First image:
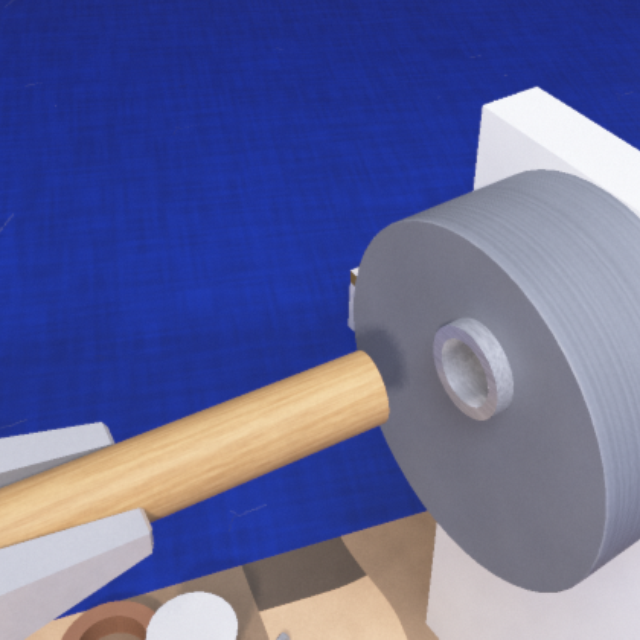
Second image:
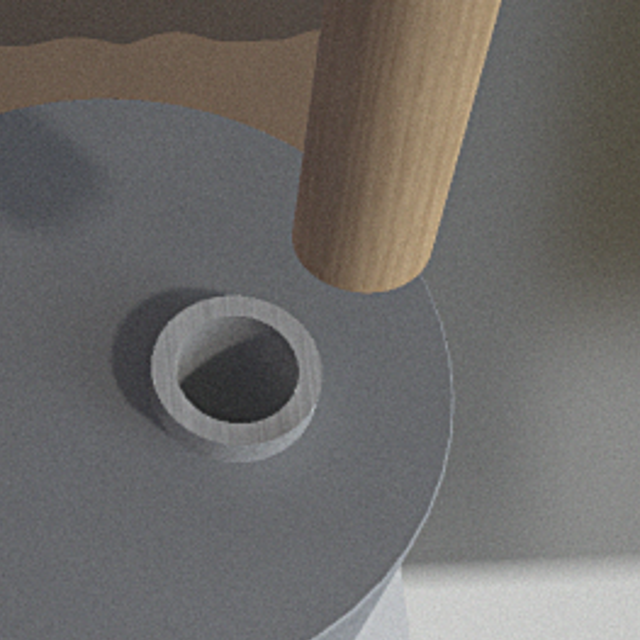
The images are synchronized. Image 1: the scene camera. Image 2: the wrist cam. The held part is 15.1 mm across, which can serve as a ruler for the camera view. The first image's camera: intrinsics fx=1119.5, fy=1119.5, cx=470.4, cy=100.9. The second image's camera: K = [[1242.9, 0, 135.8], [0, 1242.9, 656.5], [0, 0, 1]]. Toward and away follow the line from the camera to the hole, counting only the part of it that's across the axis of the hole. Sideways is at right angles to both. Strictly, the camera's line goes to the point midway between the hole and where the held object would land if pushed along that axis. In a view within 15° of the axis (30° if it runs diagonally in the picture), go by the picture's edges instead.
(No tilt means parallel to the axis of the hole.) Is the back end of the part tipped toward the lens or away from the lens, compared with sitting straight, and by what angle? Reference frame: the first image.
Away from the lens, 6°
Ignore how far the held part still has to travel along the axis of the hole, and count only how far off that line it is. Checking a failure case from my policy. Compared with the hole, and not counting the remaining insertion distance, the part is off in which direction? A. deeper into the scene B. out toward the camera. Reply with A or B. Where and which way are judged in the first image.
B
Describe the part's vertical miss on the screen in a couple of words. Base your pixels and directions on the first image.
Too far up
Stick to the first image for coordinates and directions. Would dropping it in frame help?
Yes
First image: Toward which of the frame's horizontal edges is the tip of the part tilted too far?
Toward the bottom edge
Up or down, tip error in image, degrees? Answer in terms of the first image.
Down 4°
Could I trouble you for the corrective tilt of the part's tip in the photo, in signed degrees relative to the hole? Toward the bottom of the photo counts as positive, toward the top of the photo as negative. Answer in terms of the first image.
-4°
